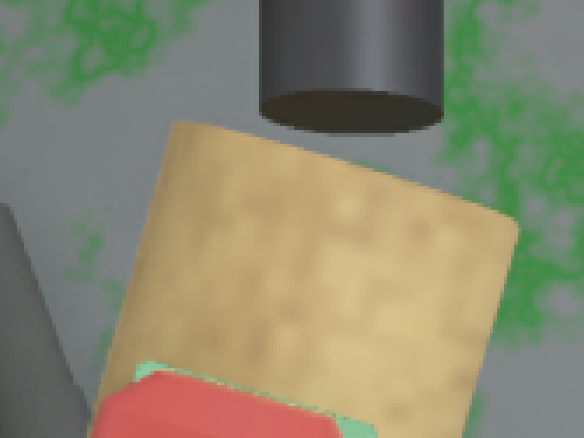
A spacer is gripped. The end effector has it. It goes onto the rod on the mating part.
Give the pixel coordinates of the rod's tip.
(352, 113)

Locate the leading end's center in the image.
(350, 173)

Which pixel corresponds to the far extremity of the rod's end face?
(352, 135)

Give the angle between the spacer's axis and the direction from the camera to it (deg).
87

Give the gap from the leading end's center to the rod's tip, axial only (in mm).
3.8

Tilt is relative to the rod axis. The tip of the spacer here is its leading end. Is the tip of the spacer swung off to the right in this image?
Yes.

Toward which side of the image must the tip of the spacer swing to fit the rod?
Left

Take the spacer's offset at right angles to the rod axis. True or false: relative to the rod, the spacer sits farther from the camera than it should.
False

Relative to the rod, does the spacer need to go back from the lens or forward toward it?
Back from the lens, 1.7 mm.

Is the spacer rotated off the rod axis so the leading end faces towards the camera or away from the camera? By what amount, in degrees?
10° towards

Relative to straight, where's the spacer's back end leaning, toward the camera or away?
It's leaning away from the camera.

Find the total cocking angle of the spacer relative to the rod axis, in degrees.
18
